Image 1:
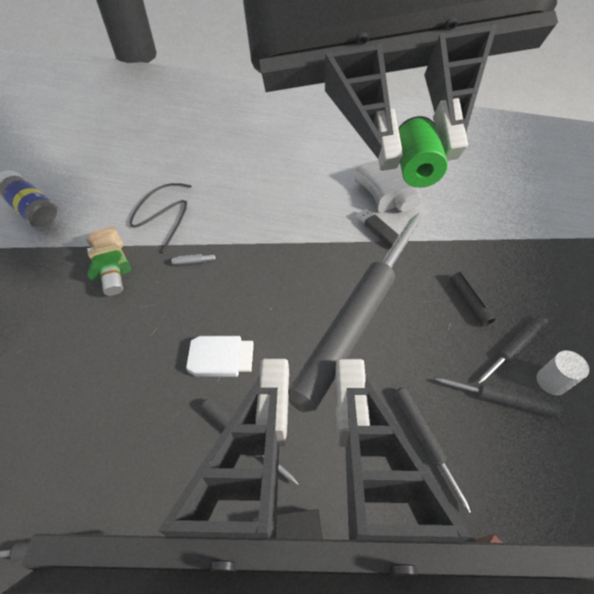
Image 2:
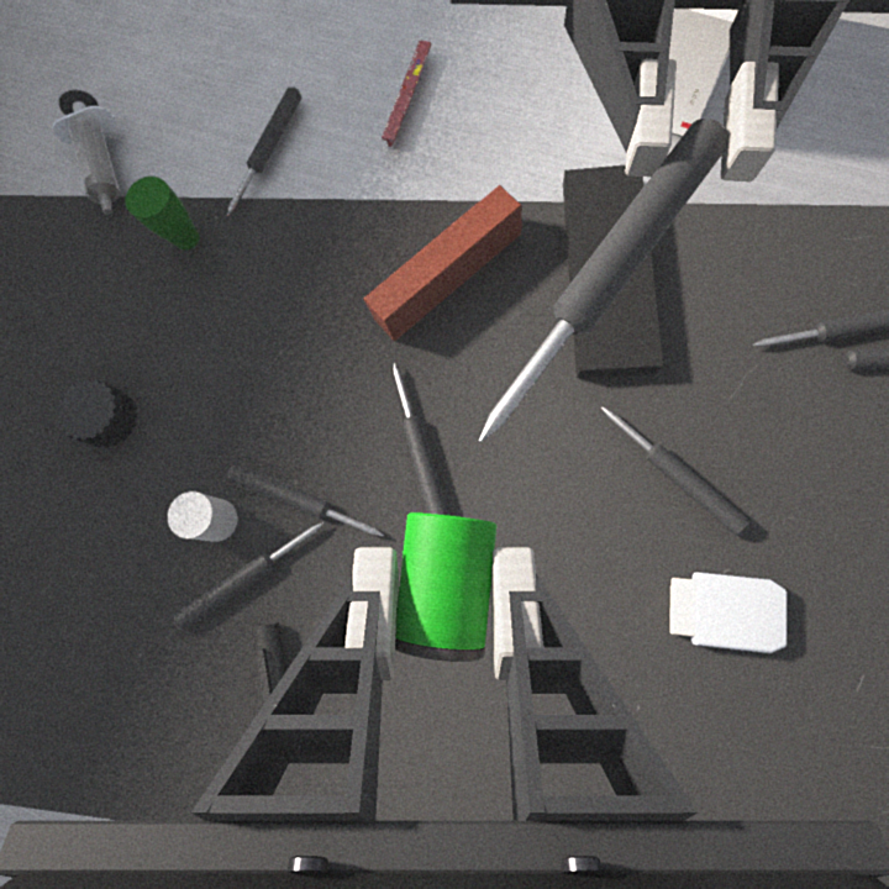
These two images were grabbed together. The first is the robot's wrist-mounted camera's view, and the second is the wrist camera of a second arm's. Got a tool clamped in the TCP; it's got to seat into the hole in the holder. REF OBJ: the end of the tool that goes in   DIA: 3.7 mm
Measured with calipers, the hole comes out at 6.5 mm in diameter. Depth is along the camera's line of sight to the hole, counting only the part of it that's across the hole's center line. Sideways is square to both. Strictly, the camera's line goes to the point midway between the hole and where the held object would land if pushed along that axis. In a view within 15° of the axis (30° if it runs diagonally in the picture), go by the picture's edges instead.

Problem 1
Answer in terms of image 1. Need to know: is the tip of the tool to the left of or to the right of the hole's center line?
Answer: Left
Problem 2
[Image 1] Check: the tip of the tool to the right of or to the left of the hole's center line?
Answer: Left
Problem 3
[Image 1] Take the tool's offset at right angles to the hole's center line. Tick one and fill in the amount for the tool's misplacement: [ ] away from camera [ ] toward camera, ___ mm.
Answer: Away from camera, 5.0 mm
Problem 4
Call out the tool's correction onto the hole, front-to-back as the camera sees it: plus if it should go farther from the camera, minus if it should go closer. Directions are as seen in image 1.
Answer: -5.0 mm
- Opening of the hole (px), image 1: (424, 170)
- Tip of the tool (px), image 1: (419, 213)
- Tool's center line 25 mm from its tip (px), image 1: (390, 258)
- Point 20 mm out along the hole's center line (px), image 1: (434, 205)
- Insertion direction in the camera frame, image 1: [0.02, -0.80, 0.60]
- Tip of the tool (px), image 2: (480, 441)
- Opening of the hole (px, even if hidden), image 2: (452, 518)
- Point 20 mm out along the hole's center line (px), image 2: (463, 413)
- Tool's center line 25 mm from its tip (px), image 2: (552, 344)
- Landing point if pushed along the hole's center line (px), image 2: (471, 521)
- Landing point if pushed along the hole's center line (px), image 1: (412, 185)
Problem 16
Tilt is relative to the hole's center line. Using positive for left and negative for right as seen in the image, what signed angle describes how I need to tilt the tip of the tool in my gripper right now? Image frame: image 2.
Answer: -31°
